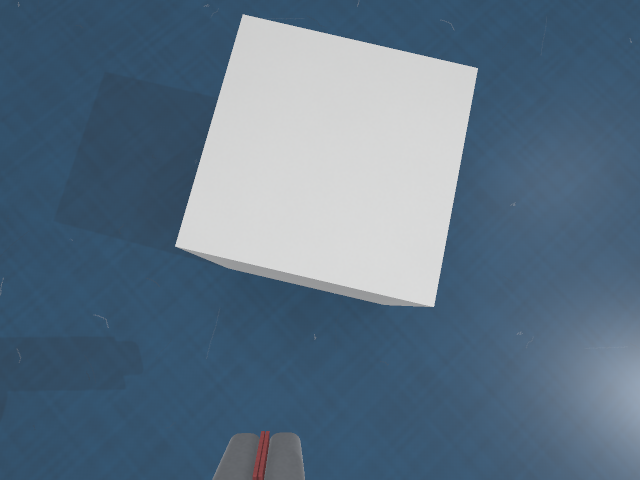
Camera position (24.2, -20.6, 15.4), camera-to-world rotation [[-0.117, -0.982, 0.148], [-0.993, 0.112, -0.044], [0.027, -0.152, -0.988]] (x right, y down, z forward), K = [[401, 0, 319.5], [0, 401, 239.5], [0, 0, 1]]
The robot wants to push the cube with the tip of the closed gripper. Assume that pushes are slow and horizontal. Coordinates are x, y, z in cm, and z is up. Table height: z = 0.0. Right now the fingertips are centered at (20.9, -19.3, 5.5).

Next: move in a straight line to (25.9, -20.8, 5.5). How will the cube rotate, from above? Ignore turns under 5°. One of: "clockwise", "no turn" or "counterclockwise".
no turn
